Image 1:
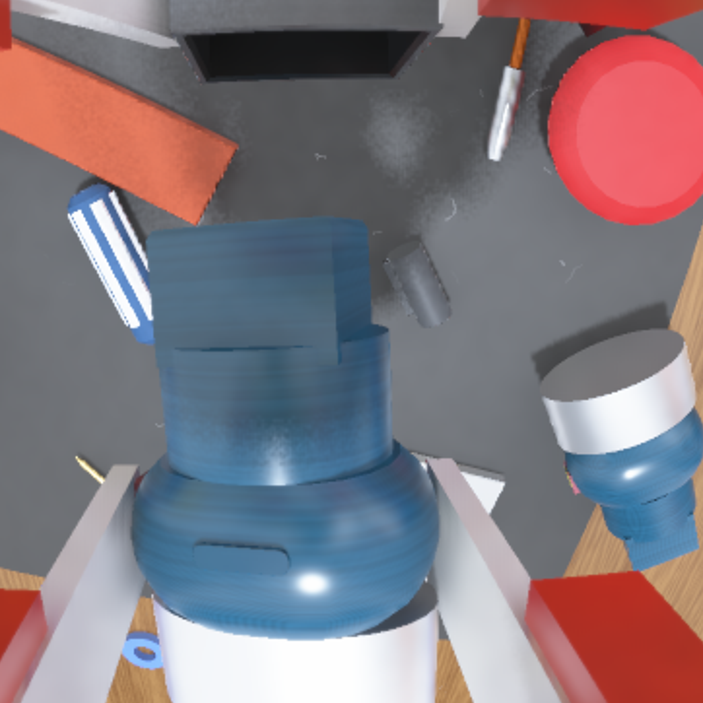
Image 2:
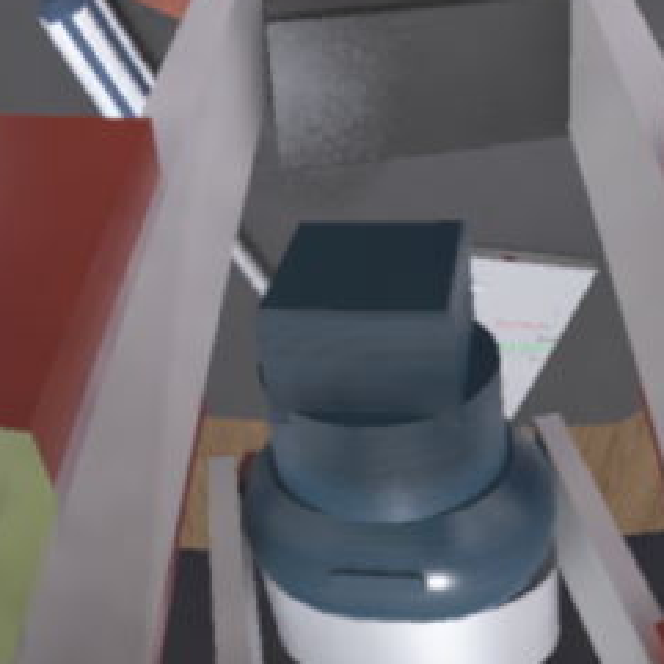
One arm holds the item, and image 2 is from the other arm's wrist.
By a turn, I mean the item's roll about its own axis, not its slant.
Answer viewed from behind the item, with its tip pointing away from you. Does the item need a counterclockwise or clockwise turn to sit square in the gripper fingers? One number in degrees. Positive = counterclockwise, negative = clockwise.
-17.3
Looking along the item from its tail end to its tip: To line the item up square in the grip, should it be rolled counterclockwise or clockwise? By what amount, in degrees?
clockwise, 17.3°
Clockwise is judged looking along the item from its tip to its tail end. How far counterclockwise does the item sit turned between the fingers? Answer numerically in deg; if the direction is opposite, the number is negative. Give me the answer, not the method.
-17.3
